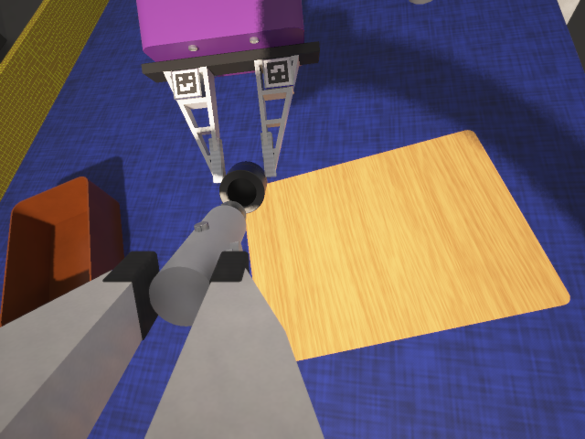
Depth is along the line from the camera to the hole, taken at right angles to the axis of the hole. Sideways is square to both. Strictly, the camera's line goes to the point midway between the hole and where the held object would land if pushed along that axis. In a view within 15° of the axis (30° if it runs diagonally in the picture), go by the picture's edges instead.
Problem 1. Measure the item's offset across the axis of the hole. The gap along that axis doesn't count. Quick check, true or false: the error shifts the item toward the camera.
False

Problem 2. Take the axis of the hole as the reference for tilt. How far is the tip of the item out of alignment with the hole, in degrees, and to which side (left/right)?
2 degrees, right

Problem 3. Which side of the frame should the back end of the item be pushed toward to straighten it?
Right

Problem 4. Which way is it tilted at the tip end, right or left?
right

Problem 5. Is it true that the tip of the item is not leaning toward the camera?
Yes

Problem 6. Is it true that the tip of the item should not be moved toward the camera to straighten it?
No
